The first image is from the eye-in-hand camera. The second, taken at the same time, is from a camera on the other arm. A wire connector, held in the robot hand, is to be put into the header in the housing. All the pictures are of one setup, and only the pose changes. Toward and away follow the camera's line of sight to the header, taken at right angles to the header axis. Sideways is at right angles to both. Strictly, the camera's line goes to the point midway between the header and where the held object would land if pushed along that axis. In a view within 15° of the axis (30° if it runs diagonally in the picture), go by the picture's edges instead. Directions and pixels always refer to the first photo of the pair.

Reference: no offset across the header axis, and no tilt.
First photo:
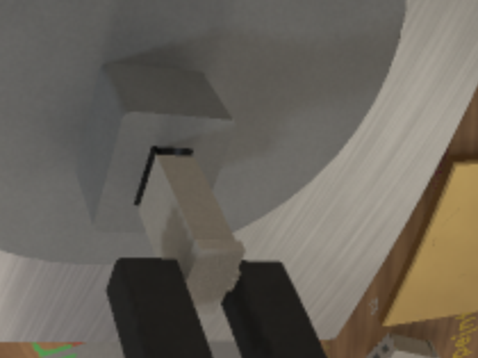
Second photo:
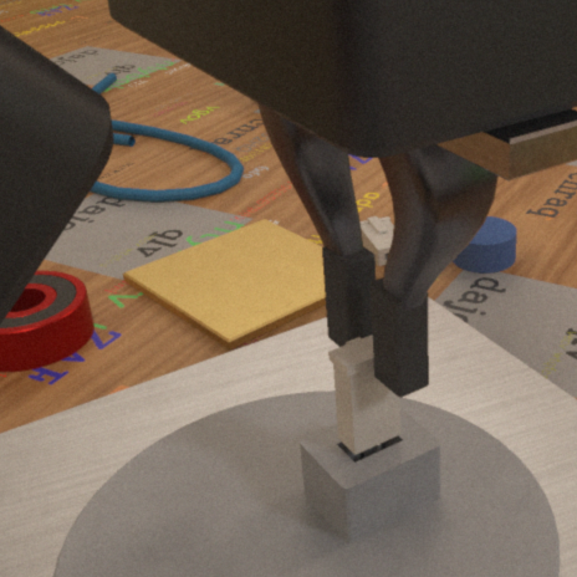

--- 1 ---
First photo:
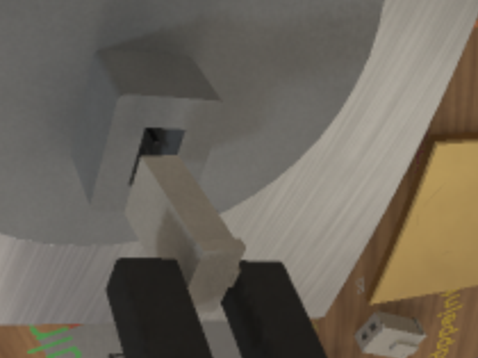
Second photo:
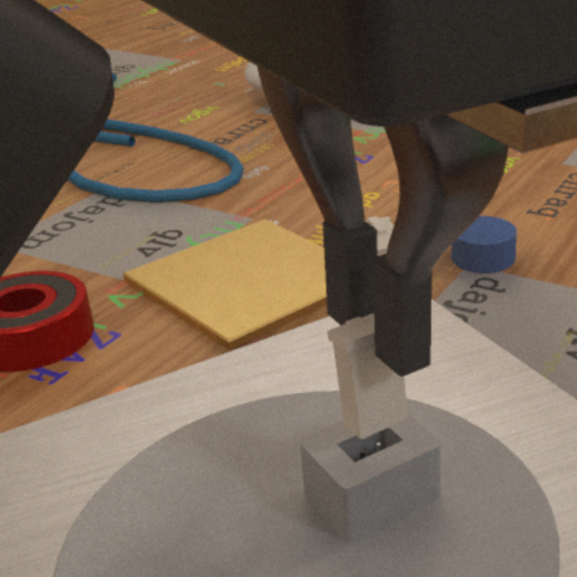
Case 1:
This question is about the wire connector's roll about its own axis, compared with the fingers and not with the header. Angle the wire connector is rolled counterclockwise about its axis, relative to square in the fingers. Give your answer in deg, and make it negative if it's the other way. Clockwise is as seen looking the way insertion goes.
0

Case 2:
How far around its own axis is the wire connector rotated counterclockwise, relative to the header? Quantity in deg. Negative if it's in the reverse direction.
0

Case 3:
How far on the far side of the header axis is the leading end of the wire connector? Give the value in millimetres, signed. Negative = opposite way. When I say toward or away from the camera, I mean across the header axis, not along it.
-2.8

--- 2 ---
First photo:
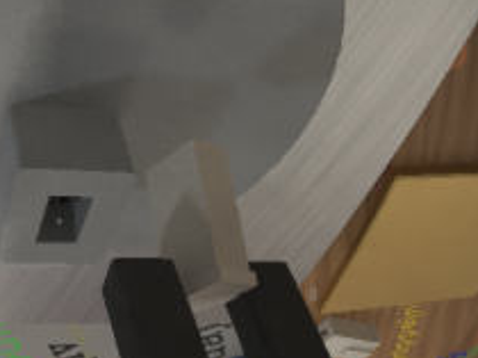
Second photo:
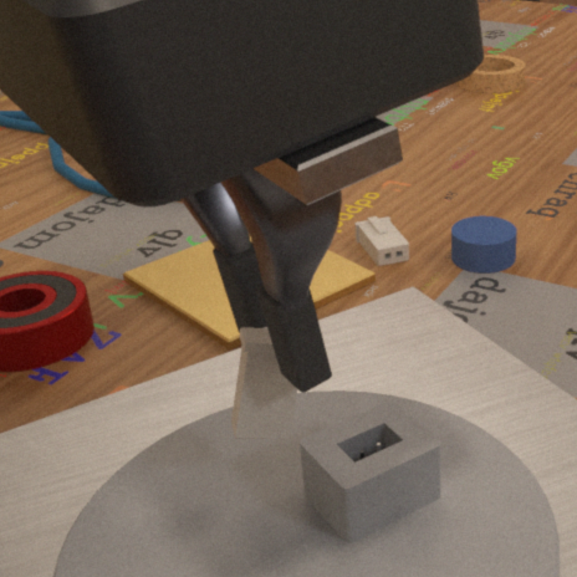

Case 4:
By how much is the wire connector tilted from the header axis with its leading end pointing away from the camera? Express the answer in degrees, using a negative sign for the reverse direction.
-14

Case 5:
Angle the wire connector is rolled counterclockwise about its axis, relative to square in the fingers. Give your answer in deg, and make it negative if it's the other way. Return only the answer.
-18

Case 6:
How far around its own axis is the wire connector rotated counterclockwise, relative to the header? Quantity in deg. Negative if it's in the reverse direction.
-18

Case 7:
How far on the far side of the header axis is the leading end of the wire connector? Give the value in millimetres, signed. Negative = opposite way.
-9.4

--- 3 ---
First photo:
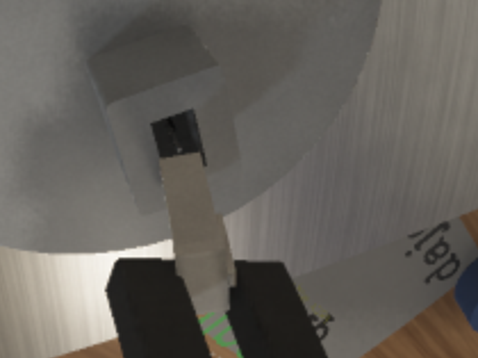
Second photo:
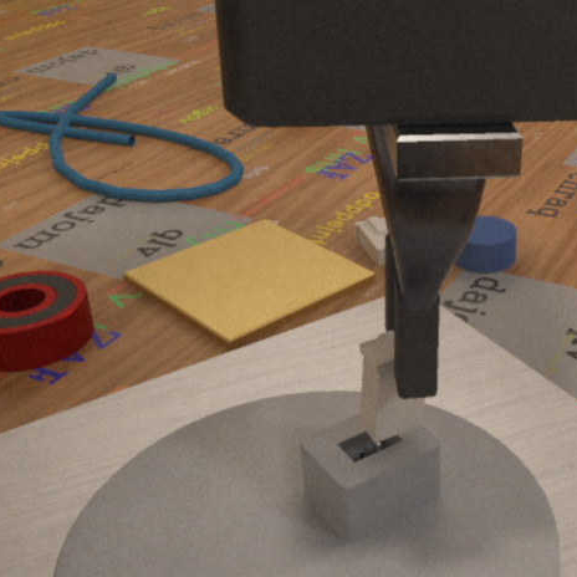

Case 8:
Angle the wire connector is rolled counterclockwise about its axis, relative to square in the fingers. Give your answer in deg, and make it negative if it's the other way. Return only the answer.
24

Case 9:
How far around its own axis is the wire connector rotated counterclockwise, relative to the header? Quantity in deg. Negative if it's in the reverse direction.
-4

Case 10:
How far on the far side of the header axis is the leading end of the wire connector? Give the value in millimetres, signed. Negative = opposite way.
4.2

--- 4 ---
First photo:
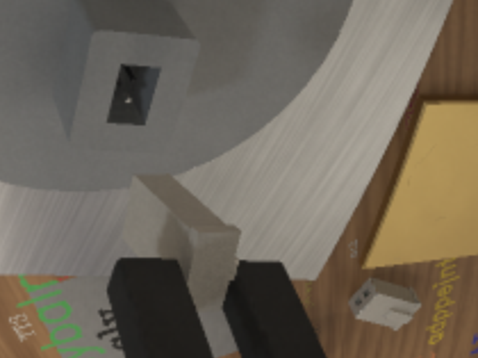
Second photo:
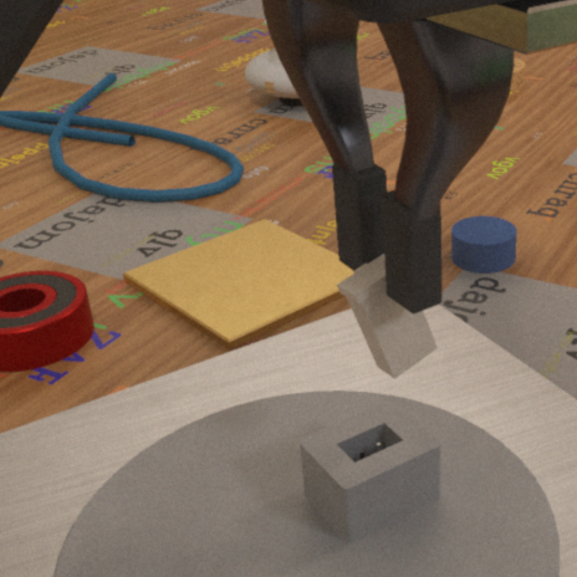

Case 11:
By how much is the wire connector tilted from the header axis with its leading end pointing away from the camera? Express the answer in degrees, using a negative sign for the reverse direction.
10

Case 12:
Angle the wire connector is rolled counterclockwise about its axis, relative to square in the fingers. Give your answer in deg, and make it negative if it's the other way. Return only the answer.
1

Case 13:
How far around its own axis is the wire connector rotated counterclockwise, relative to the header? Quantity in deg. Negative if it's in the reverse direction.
0

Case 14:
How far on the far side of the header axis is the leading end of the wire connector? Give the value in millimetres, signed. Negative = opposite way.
8.2

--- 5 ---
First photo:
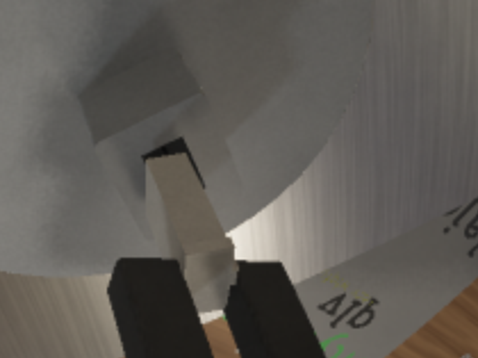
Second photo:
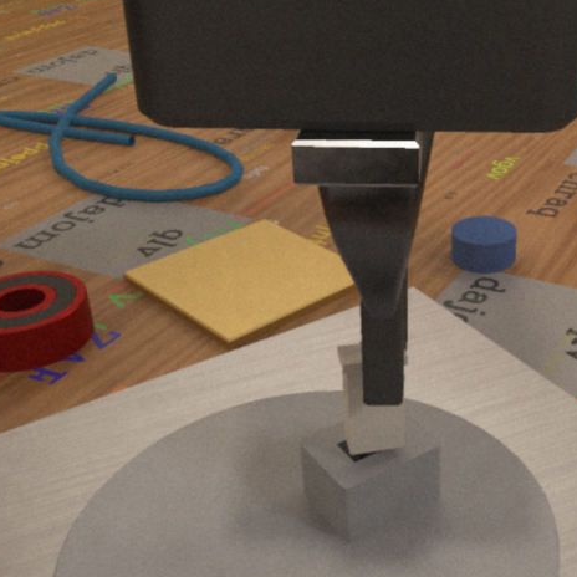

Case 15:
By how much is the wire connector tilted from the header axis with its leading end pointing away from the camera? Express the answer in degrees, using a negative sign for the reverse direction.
-2

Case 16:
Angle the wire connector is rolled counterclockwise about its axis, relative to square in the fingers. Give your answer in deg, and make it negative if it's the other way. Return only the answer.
15

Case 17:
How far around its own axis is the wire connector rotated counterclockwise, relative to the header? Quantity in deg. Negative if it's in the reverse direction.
-21
